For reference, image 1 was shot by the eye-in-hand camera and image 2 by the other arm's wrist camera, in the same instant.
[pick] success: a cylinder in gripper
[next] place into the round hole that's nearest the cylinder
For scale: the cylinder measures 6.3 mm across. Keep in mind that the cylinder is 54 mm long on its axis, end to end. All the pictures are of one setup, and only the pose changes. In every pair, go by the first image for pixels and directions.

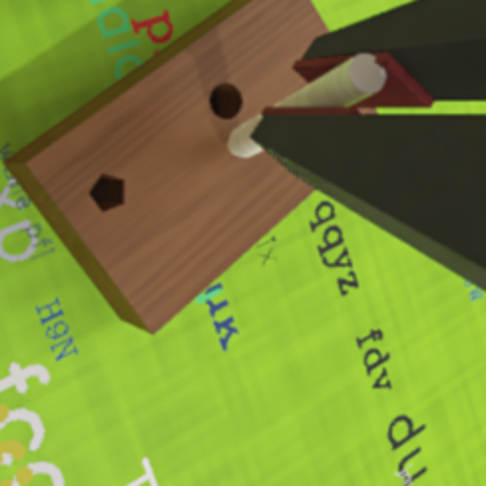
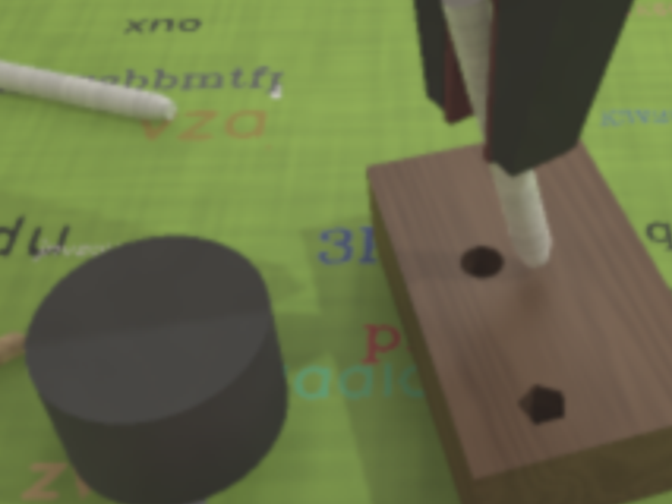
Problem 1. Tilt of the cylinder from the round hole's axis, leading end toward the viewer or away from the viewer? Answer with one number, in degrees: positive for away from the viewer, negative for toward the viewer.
4
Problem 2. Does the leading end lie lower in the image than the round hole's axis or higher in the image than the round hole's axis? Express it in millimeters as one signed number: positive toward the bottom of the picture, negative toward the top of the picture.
9.2
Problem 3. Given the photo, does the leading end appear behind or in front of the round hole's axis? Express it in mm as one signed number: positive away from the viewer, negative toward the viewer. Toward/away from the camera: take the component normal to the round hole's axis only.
0.3
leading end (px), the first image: [237, 145]
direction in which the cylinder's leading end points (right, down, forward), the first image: [-0.45, 0.24, 0.86]

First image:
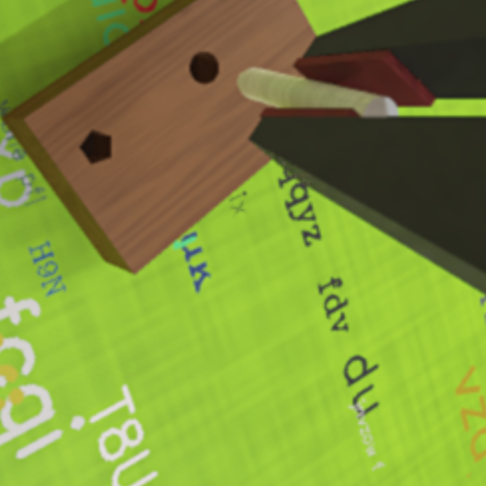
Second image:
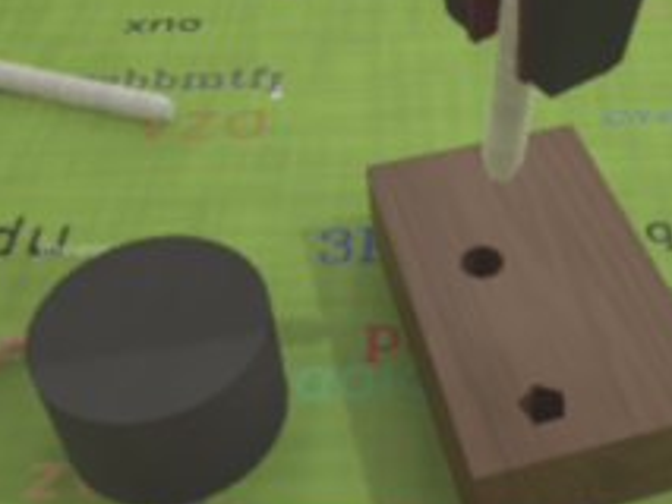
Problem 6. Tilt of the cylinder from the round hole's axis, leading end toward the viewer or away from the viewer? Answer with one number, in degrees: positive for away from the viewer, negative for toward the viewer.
7
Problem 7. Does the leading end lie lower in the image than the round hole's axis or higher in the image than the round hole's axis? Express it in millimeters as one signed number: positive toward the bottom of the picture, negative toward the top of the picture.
3.4
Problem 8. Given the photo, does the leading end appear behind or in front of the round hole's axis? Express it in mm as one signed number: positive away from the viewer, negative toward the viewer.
-2.2
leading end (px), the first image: [246, 81]
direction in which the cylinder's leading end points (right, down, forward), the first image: [-0.46, -0.13, 0.88]

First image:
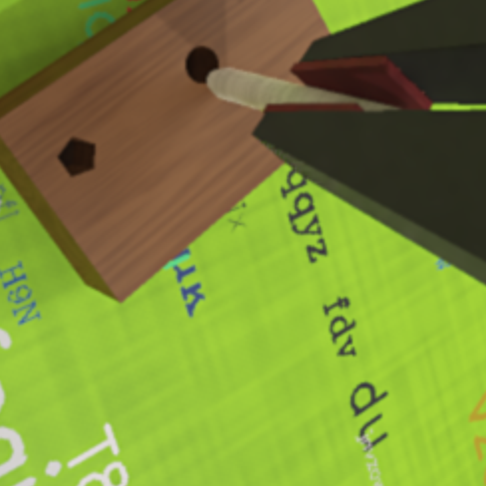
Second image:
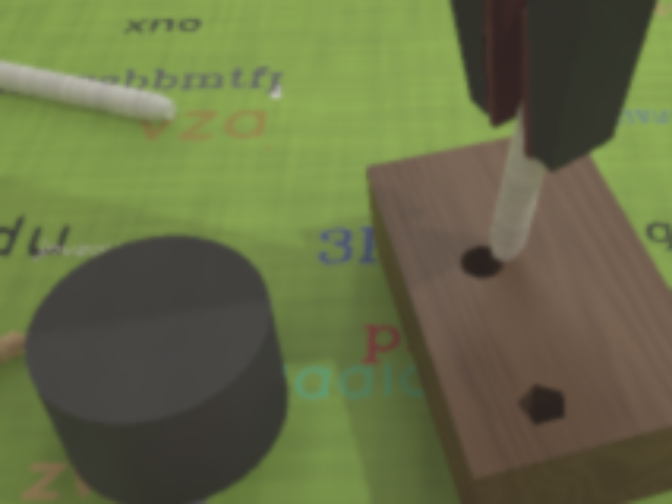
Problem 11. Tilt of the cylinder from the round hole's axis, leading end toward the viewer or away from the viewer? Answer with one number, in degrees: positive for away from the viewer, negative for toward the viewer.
-5
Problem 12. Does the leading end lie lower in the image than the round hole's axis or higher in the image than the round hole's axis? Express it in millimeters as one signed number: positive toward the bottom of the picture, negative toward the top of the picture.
3.2
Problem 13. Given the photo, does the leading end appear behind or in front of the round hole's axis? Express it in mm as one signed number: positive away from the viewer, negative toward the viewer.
2.6
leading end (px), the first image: [215, 80]
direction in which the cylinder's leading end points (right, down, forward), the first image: [-0.65, -0.17, 0.74]

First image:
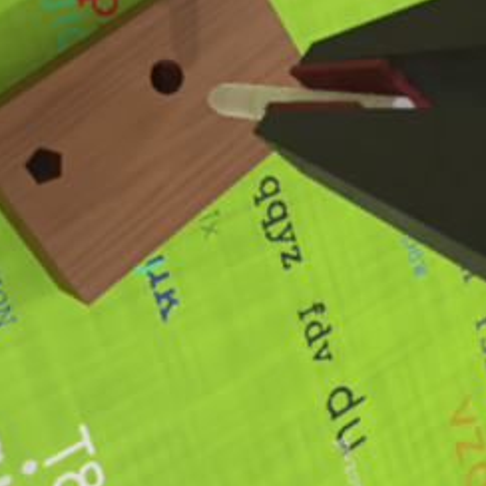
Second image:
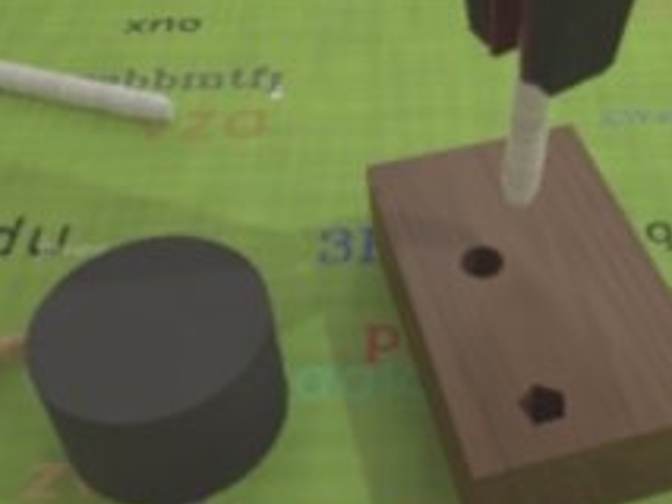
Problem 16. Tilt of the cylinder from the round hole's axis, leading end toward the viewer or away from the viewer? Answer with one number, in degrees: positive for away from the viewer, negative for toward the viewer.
-5
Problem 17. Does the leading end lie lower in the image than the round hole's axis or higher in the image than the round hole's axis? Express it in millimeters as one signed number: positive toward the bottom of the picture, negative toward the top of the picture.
4.7
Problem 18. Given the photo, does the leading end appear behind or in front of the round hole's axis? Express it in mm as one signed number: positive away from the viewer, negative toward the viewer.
5.7
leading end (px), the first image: [216, 98]
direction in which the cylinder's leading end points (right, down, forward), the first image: [-0.63, -0.06, 0.77]

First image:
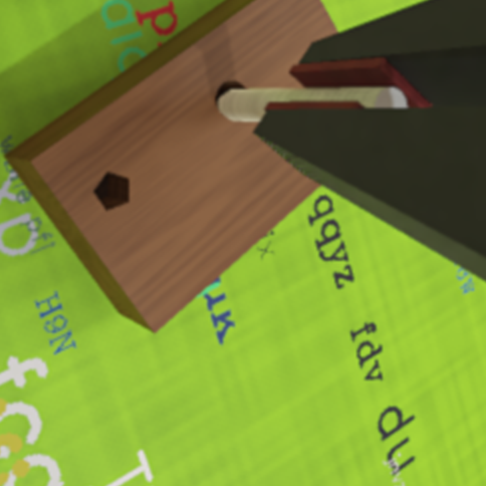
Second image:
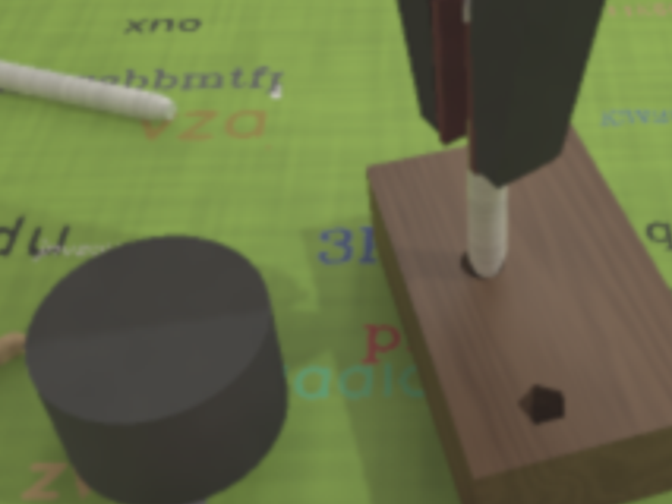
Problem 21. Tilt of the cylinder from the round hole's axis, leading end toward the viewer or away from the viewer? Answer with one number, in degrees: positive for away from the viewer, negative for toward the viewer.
0
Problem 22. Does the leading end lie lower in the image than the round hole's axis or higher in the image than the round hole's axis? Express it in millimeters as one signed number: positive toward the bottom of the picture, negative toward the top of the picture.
1.2
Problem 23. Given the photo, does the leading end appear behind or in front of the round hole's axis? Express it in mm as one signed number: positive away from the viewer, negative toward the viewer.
-1.2
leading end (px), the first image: [226, 104]
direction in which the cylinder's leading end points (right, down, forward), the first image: [-0.56, -0.01, 0.83]
